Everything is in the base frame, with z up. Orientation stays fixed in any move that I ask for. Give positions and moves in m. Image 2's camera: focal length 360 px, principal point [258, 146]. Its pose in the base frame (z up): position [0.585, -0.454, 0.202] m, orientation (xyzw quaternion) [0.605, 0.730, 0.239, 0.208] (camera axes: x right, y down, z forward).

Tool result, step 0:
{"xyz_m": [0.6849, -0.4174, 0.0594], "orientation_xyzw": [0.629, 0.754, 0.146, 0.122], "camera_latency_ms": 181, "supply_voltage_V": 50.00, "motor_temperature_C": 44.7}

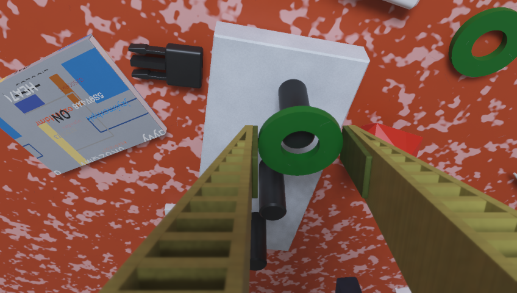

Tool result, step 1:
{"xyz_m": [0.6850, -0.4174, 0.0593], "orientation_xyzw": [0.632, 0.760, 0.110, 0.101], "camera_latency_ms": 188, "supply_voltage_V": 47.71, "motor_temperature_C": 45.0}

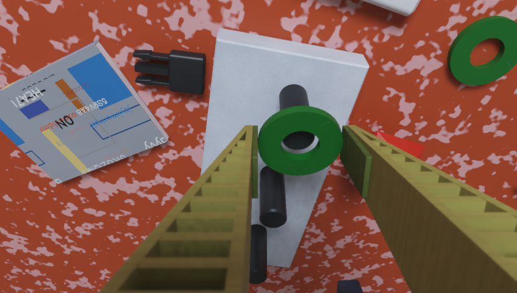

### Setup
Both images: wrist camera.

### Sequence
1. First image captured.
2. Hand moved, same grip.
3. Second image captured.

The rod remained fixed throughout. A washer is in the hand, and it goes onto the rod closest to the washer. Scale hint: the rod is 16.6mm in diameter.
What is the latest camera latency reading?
188 ms
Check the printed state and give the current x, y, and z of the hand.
[0.6850, -0.4174, 0.0593]
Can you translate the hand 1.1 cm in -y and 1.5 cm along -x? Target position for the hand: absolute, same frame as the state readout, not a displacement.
[0.6700, -0.4284, 0.0593]
